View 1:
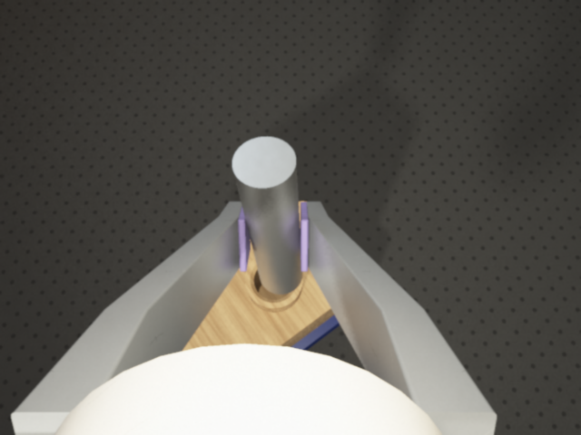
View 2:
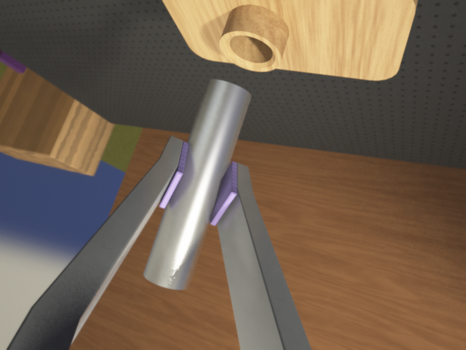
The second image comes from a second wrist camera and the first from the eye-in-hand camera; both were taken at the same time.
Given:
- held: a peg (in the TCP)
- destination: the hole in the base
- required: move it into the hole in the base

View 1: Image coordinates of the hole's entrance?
(273, 279)
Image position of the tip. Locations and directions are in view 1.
(281, 274)
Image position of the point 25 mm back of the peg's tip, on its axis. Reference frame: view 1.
(277, 250)
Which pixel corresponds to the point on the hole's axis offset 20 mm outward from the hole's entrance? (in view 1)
(272, 270)
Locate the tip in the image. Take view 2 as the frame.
(229, 89)
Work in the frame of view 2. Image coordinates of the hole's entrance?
(249, 52)
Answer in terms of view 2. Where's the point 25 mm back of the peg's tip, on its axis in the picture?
(211, 142)
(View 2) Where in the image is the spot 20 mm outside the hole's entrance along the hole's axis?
(237, 90)
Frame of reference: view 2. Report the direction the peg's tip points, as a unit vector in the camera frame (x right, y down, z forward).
[0.31, -0.95, 0.03]
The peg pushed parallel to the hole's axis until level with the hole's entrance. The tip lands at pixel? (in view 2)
(243, 46)
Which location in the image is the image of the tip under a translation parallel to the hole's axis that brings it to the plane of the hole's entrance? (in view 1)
(282, 283)
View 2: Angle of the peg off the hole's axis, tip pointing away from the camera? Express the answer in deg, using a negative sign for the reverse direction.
-11.5
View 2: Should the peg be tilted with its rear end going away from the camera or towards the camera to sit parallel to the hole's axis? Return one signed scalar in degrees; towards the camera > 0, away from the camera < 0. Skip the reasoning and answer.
11.5
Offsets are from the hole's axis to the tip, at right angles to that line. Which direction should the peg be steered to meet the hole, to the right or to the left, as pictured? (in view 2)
It should be steered to the right.
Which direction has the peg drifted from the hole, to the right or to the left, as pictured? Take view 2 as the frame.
It has drifted to the left.
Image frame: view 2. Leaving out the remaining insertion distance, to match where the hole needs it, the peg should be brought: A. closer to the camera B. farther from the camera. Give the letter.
B
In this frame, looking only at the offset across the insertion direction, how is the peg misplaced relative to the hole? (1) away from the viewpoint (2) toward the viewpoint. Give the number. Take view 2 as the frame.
2
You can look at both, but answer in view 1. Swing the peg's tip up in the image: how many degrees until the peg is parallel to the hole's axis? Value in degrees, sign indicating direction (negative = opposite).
11.2
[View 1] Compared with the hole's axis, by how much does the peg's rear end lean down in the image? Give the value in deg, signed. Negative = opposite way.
-11.2
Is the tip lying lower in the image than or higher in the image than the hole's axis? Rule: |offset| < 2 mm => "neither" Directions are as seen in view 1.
lower
